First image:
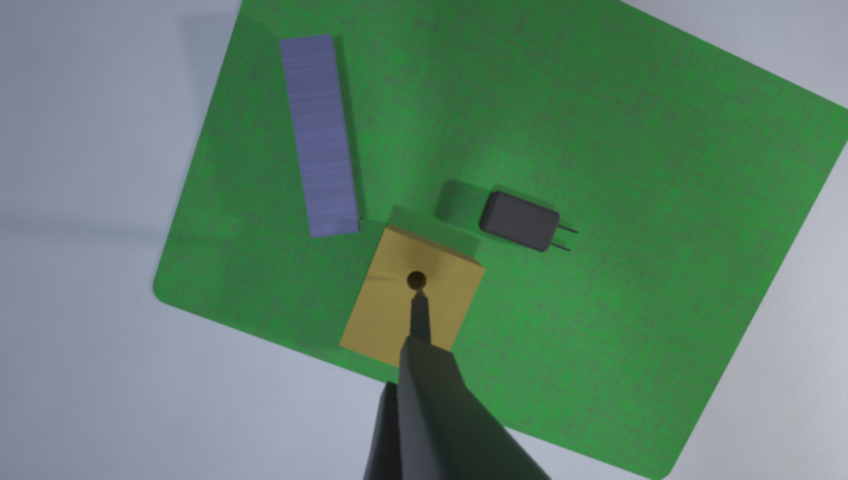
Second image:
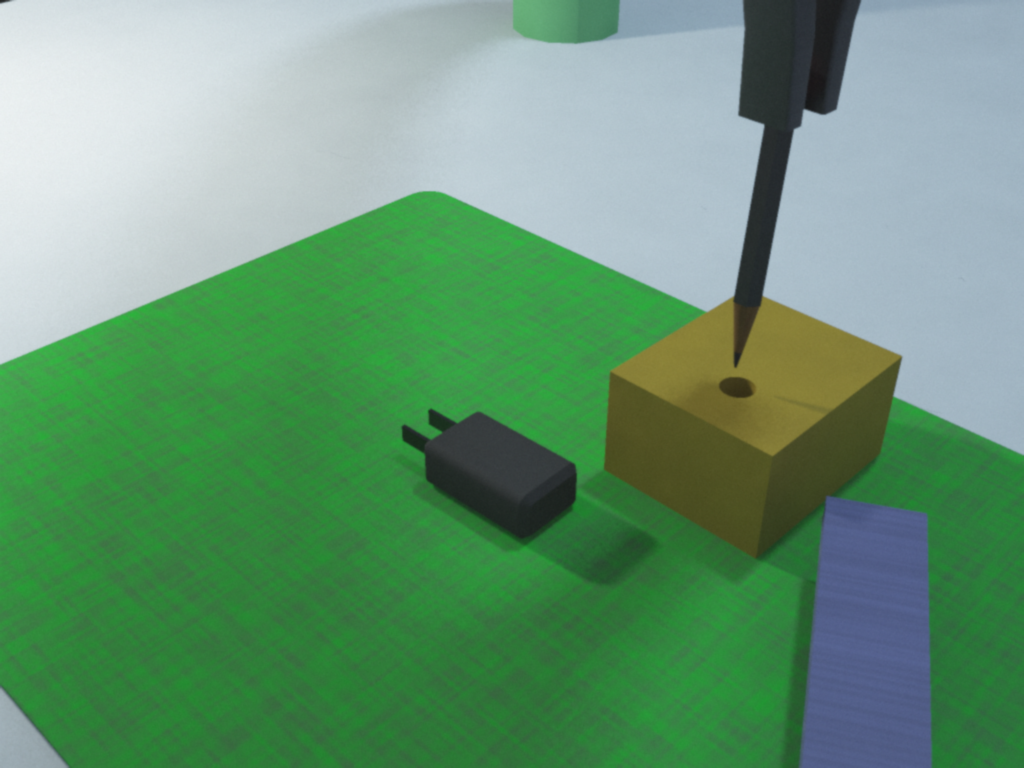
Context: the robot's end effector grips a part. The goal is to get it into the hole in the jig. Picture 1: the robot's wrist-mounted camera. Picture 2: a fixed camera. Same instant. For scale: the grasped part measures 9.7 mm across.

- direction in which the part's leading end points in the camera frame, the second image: [-0.07, 0.88, 0.46]
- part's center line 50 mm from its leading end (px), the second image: [762, 216]
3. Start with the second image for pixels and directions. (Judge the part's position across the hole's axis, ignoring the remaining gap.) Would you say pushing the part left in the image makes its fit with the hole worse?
Yes
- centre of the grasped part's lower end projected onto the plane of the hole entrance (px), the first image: [419, 283]
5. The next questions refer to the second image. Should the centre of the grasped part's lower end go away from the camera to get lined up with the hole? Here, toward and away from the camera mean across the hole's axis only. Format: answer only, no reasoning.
no
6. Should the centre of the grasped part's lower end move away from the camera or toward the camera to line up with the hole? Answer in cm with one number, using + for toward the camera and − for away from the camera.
0.2
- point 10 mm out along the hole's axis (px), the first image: [416, 284]
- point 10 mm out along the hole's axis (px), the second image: [741, 360]
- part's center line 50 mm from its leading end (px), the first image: [420, 329]
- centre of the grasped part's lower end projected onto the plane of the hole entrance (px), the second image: [733, 383]
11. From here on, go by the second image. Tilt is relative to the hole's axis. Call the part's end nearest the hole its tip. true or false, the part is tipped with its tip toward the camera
true
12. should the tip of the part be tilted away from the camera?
yes
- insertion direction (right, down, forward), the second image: [0.00, 0.82, 0.57]
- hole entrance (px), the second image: [737, 387]
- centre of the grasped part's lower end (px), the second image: [735, 367]
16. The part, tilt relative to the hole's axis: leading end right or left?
left
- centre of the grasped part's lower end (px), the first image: [420, 286]
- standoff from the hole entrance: 0.6 cm
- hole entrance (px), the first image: [416, 280]
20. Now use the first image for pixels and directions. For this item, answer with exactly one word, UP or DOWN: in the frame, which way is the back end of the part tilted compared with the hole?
DOWN
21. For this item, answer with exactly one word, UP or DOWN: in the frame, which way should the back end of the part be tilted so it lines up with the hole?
UP
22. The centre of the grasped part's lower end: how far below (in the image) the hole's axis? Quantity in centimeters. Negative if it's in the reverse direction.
0.2
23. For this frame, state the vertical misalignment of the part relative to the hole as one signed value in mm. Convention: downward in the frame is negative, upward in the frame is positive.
-2 mm
